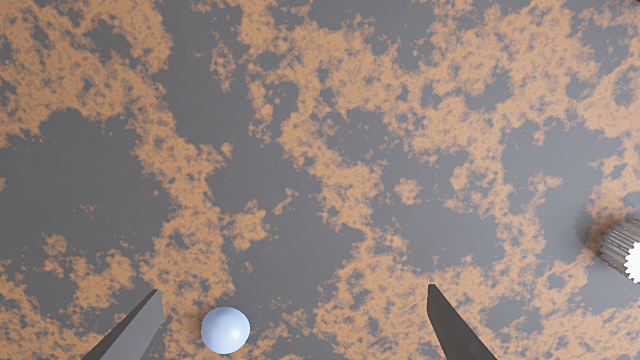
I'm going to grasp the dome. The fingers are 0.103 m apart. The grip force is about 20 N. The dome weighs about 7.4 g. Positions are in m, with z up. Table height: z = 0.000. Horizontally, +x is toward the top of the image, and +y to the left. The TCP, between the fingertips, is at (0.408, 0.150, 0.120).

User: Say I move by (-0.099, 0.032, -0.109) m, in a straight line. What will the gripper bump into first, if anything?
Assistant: Nothing

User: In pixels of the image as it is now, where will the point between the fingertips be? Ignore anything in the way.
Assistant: (262, 335)

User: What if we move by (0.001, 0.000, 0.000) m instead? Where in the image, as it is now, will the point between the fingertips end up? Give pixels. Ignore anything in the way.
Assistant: (294, 297)
